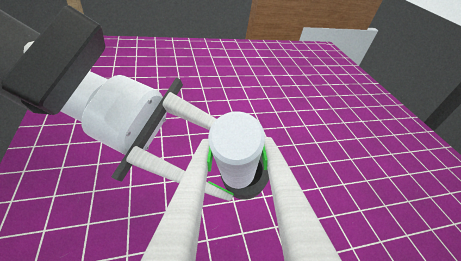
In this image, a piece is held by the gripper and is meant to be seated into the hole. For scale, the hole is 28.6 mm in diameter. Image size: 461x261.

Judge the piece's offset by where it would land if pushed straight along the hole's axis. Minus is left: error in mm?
-5.9 mm

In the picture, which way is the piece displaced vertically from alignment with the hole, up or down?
Down

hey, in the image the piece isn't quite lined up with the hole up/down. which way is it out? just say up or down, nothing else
down

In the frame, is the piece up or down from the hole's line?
It's down from the line in the frame.
